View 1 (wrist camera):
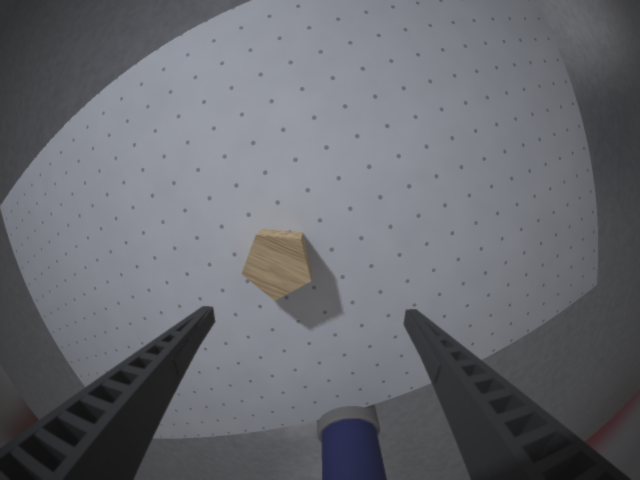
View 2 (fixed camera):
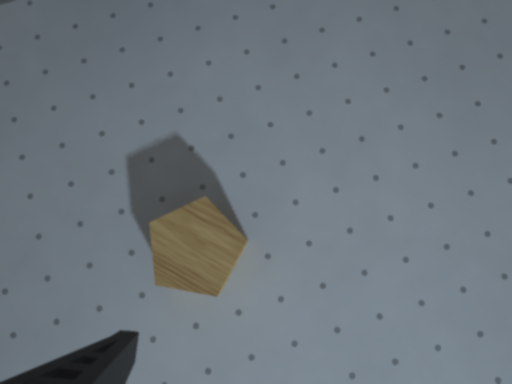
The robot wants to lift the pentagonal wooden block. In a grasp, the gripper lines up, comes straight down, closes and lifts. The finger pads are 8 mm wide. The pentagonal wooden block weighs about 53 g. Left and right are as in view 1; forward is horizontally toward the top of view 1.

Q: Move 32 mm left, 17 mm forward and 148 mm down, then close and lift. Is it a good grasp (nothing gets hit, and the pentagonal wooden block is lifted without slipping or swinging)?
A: No.

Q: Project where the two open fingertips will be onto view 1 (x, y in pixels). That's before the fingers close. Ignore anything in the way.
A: [235, 221] and [324, 221]

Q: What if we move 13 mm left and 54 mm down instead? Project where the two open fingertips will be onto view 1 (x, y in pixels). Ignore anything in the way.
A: [223, 272] and [358, 275]

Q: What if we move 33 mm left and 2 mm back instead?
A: [154, 311] and [329, 323]
